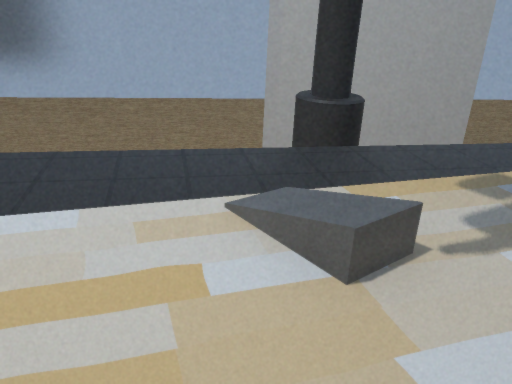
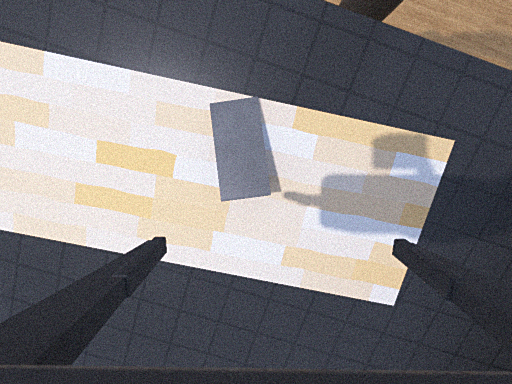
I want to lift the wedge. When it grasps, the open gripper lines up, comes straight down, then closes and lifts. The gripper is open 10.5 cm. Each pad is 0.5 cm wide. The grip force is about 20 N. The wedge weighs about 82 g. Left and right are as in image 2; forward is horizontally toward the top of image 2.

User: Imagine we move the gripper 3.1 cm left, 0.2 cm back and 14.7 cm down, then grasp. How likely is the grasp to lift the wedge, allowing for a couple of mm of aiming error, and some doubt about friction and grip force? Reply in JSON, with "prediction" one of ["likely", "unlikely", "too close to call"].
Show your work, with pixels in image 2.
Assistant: Open fingertips: (189, 188) and (287, 189)
Their height above the table: 2.1 cm
Way in: clear.
The fingers overlap it by 0.8 cm from their tips.
Width at the pads: 5.3 cm
Once gripped, the pads press on it head-on.
Weight: about 82 g
Center of mass: (242, 161), 2.8 cm horizontally from the middle of where it's gripped
The pads can hold that.
Answer: {"prediction": "likely"}

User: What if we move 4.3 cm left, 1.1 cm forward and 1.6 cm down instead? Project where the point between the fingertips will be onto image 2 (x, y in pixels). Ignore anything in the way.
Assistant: (194, 212)

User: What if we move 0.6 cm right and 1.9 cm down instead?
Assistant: (287, 230)

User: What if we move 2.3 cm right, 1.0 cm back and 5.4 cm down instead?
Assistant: (305, 226)

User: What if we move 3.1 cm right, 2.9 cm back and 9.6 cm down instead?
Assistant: (304, 229)
